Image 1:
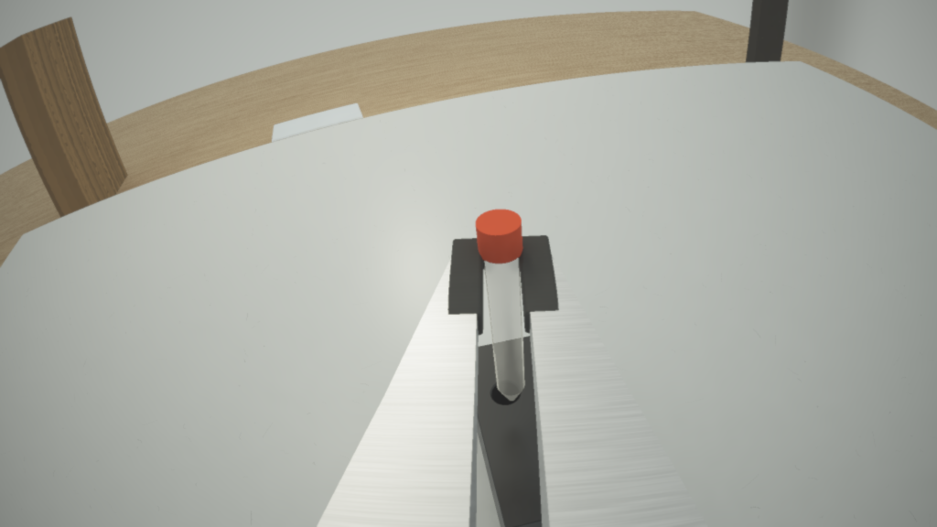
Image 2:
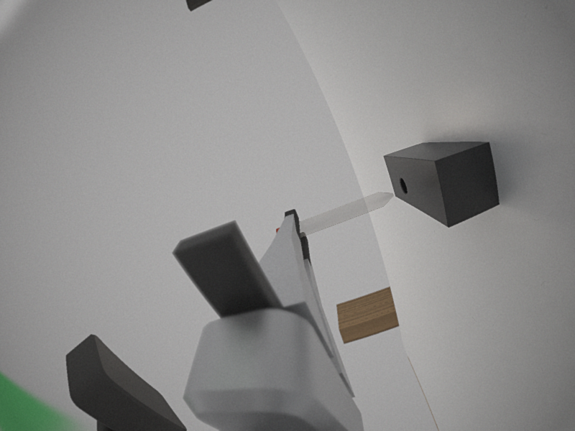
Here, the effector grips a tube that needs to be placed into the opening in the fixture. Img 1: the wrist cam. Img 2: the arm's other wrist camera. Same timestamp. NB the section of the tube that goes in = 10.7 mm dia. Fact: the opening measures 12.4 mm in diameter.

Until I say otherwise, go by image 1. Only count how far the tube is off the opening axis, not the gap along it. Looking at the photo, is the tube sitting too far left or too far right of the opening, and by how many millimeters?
Too far right, 2.5 mm
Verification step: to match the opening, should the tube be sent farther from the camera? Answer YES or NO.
YES
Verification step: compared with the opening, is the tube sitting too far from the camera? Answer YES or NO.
NO
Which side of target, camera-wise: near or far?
Near.
